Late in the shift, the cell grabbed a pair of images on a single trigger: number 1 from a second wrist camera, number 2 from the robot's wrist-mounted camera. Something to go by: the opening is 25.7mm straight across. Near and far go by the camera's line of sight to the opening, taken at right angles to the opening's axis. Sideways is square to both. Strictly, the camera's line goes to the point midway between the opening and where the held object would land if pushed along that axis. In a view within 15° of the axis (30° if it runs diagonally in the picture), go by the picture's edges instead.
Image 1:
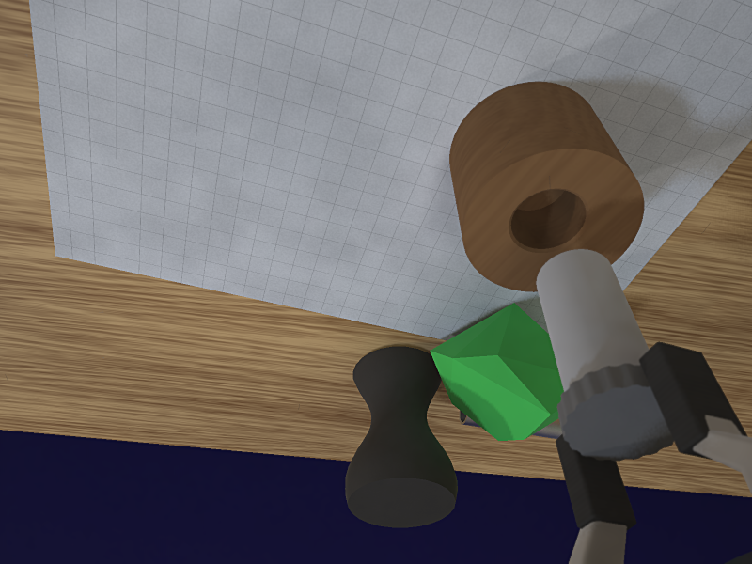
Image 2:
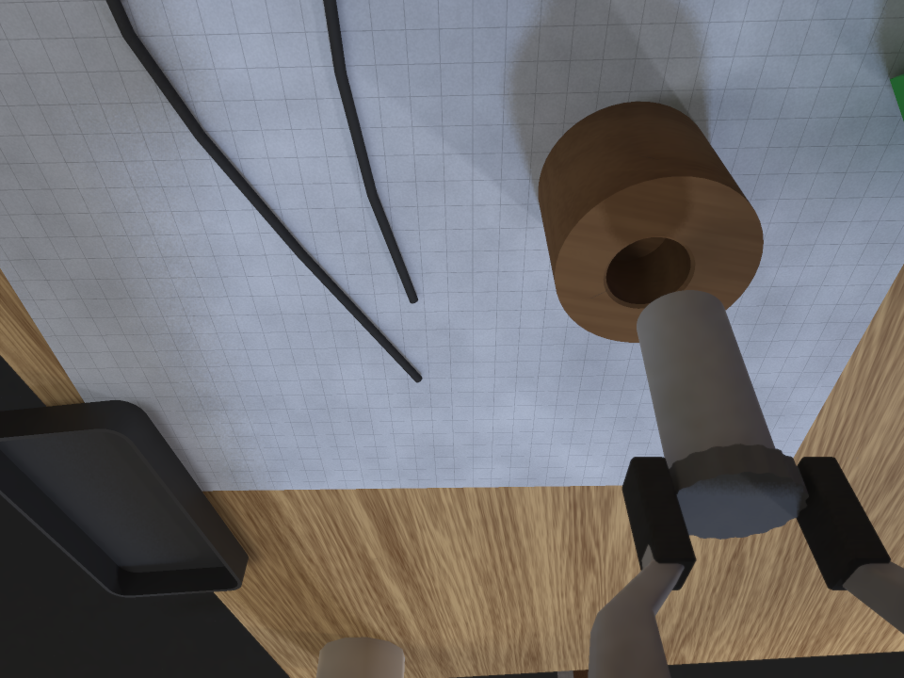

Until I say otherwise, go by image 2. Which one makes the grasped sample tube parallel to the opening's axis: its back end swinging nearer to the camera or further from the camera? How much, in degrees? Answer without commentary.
nearer, 2 deg

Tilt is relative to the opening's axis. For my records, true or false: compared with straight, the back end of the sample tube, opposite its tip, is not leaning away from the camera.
False

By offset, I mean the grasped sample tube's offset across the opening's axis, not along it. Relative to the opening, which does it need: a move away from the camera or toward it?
away

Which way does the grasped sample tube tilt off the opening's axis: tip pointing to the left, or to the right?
right
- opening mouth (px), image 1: (548, 222)
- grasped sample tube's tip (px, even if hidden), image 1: (573, 277)
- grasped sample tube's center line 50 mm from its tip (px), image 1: (617, 402)
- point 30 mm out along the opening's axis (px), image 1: (570, 280)
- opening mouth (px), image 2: (648, 274)
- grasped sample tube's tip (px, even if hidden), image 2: (679, 319)
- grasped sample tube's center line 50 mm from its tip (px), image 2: (725, 479)
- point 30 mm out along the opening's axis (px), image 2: (674, 340)
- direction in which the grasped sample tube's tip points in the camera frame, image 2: [0.05, -0.73, 0.68]
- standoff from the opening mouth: 25.3 mm
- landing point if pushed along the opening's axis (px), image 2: (657, 264)
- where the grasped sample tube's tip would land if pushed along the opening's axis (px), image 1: (555, 229)
